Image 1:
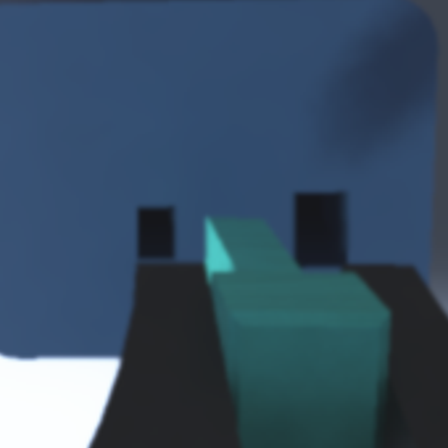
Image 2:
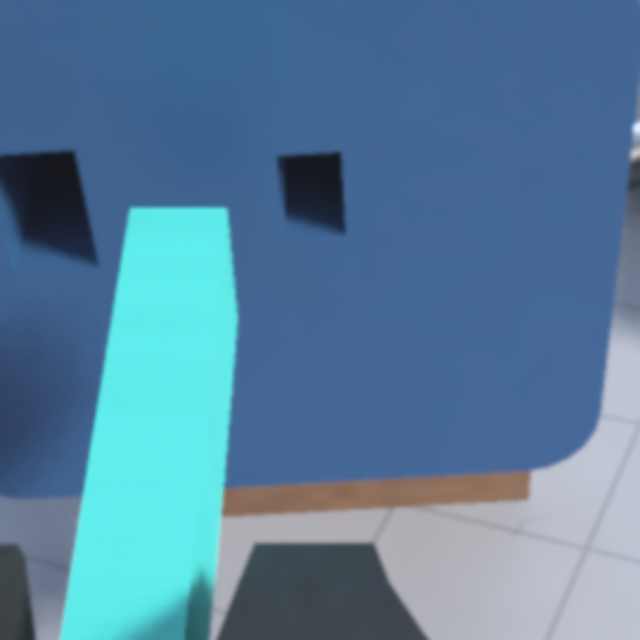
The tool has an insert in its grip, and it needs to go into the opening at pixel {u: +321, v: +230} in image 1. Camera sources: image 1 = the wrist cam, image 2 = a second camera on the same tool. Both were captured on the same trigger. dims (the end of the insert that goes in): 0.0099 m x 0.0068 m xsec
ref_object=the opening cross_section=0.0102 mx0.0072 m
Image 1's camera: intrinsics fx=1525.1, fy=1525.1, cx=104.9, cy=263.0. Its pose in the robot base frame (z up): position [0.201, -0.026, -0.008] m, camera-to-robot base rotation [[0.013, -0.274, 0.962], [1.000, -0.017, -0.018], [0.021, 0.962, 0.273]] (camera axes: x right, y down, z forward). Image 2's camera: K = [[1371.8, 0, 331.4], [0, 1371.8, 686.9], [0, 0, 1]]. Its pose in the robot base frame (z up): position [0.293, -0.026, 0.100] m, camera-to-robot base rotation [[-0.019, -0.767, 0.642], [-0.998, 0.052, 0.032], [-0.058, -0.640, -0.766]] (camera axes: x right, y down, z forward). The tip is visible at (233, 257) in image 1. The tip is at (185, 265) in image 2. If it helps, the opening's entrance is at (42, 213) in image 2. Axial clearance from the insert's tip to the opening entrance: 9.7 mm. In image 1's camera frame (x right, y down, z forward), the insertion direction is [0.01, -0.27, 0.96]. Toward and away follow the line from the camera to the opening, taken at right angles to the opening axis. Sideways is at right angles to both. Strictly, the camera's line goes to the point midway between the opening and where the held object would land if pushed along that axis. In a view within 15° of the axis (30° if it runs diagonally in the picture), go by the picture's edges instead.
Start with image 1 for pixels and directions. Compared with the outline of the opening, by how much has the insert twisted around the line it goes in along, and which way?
Clockwise, 2°.
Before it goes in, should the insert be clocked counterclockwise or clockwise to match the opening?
counterclockwise
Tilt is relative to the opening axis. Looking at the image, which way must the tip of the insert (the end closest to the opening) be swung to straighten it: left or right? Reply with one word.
right
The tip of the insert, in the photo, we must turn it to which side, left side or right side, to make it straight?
right
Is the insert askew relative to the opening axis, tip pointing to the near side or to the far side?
far side
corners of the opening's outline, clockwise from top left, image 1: (294, 192), (349, 191), (348, 267), (293, 268)
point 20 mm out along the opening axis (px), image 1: (342, 273)
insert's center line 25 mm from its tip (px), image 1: (258, 302)
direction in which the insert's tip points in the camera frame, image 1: [-0.02, -0.20, 0.98]
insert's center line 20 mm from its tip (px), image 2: (162, 459)
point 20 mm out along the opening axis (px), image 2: (9, 368)
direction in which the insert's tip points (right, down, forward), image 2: [0.02, -0.81, 0.58]
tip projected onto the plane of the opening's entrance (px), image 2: (191, 195)
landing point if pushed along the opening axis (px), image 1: (228, 237)
